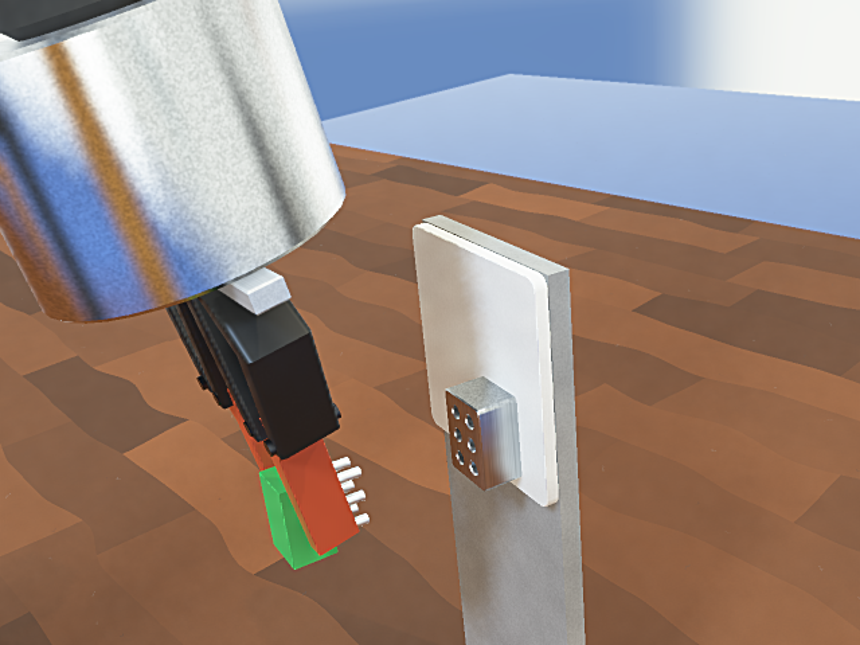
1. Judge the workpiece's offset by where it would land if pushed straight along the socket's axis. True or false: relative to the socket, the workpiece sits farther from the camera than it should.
True

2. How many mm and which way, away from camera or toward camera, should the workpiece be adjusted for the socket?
14.7 mm toward the camera.

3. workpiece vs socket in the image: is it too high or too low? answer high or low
low
